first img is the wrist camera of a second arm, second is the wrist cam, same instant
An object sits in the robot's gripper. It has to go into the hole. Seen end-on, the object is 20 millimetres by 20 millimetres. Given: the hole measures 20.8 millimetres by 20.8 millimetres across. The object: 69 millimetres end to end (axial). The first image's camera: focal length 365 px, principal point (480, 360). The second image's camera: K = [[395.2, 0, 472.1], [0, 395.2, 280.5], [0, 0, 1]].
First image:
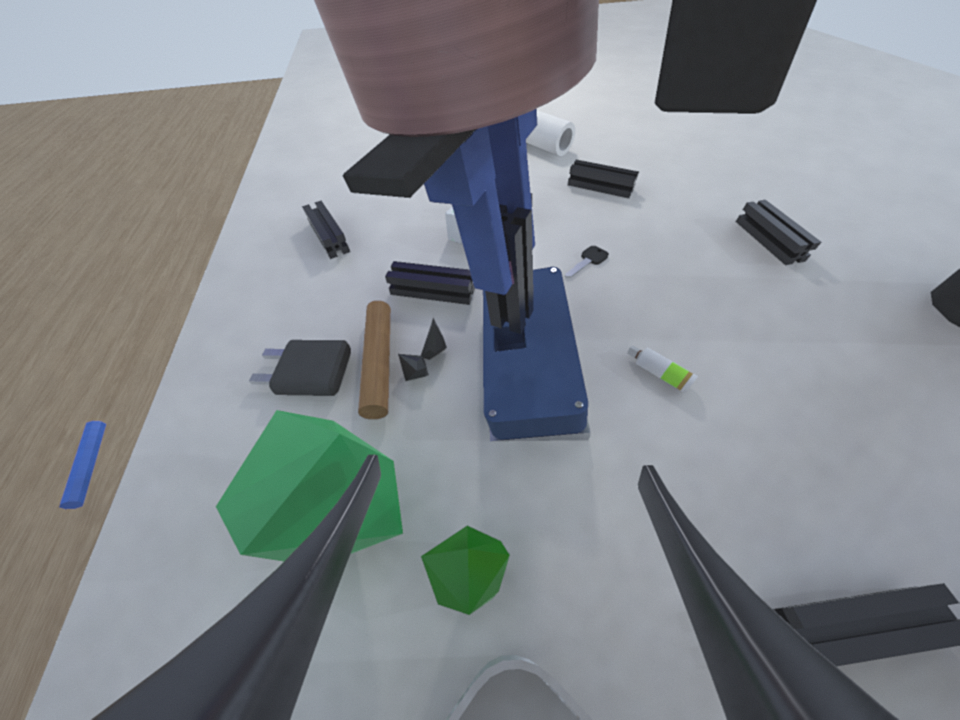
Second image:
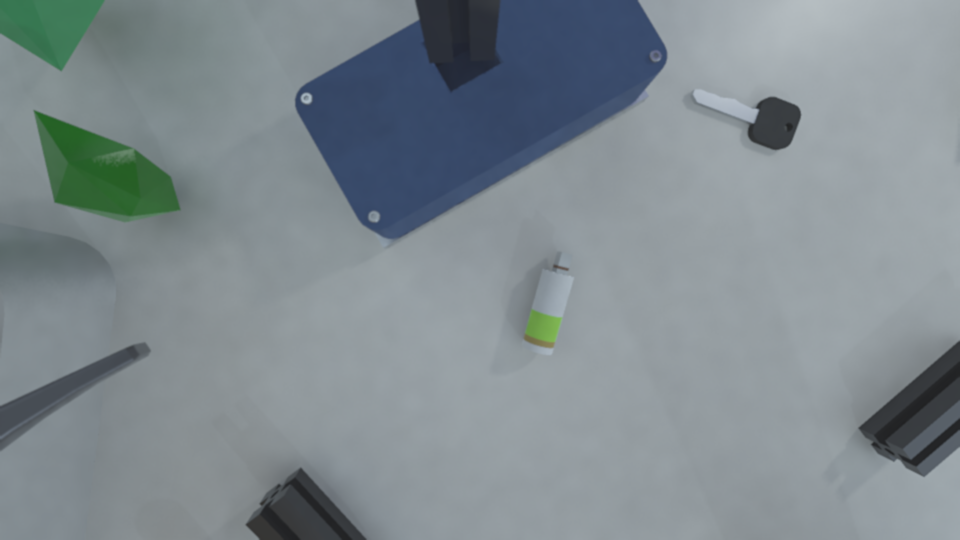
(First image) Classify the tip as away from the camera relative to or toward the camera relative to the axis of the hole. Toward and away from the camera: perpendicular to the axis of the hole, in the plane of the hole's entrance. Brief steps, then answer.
The first image: tip at (512, 317), hole at (509, 337)
The second image: tip at (460, 28), hole at (461, 51)
Let g be the gap along the axis, d the offset away from the first image's camera, and s the offset to the right in the first image
s ≈ 4.4 mm
In the first image it looks 11.2 mm out along the axis: 0.66 g + 0.76 d - 0.01 s = 11.2
In the second image it looks 0.0 mm across the axis (right is positive): 0.84 d + 0.54 s = 0.0
Solving: g = 20.3 mm, d = -2.8 mm
Answer: toward
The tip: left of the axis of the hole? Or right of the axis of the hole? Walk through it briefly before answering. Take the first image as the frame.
Tip at (512, 317), hole at (509, 337)
Gap along the axis ≈ 20.3 mm
Pushed straight in, it lands at (516, 338)
Its miss has a component of 6.7 px right
Scale that way ≈ 1.52 px/mm
Offset = 6.7 / 1.52 = 4.4 mm
Answer: right
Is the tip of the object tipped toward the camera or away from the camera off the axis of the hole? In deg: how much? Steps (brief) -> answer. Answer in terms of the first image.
If it were straight, the object would be seen about 44° from end-on
It's seen about 41° from end-on
Its rear end leans 44 - 41 = 3° toward the camera, so its tip points away from the camera
Answer: away, 3 degrees
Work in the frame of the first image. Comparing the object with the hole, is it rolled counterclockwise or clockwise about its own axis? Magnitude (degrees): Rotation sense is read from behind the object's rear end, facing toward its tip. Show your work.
Across its tip, its midline runs from (497, 313) to (527, 322)
Matched to the hole, that would run from (496, 319) to (528, 316)
So it's rolled about 27° clockwise
Answer: clockwise, 27 degrees
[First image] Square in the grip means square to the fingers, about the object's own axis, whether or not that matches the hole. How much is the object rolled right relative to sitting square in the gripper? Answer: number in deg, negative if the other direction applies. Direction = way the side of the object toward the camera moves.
0
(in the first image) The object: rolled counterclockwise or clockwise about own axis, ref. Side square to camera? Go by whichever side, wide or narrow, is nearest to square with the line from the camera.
clockwise
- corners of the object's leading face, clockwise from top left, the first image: (504, 302), (533, 310), (521, 334), (490, 325)
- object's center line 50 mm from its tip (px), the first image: (506, 252)
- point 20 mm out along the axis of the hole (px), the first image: (504, 316)
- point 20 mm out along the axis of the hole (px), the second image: (459, 12)
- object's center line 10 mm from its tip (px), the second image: (458, 7)
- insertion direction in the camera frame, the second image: [0.00, 0.03, 1.00]
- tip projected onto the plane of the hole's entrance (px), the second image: (462, 66)
